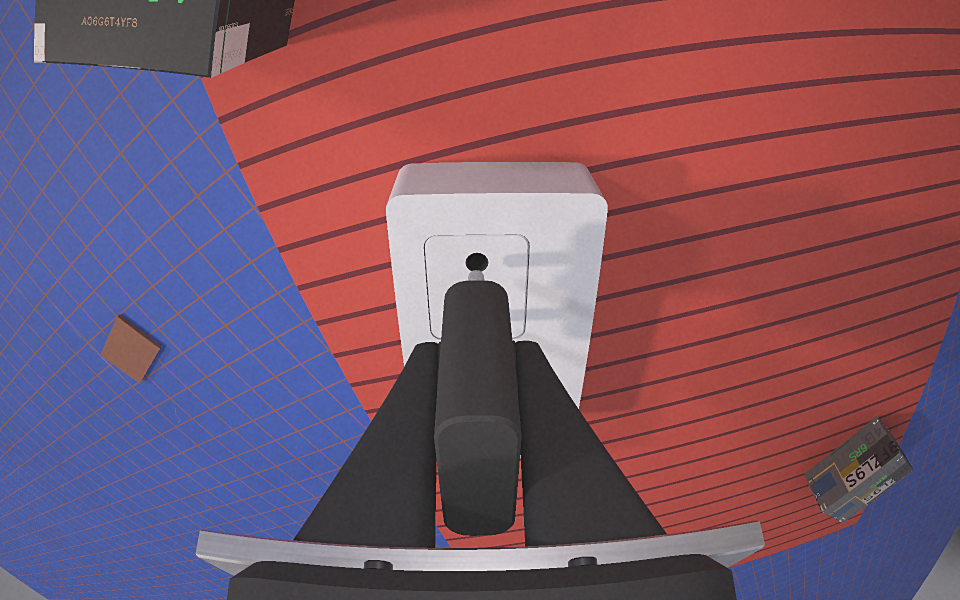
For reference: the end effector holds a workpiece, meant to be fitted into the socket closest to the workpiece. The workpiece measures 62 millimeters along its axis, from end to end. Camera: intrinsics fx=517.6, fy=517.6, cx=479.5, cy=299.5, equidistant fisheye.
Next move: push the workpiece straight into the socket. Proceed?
Yes. It's lined up and straight, so slide it straight in.
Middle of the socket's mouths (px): (477, 290)
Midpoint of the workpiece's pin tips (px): (476, 304)
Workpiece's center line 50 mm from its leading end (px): (478, 442)
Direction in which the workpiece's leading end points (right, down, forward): [-0.01, -0.56, 0.83]
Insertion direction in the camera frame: [-0.01, -0.57, 0.82]
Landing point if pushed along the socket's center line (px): (476, 290)
